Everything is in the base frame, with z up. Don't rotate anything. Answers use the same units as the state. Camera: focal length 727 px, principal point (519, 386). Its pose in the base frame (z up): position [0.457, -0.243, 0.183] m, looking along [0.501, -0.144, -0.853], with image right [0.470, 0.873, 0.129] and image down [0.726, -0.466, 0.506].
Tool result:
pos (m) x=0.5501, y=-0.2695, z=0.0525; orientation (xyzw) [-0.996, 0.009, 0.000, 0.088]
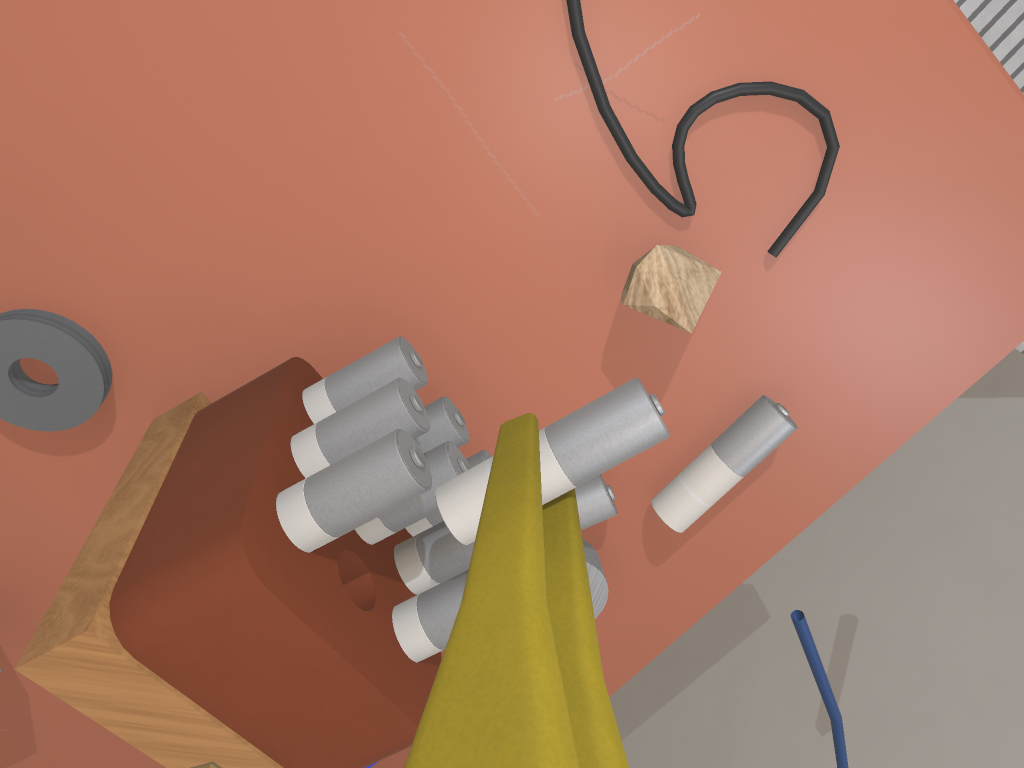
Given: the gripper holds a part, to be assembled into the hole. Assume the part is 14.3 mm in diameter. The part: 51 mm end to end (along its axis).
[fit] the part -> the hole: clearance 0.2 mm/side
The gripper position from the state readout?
x=0.5501, y=-0.2695, z=0.0525
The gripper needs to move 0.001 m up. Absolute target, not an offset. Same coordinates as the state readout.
x=0.5501, y=-0.2695, z=0.0535
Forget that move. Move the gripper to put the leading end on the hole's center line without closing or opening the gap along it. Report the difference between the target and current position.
x=0.0039, y=0.0000, z=0.0001
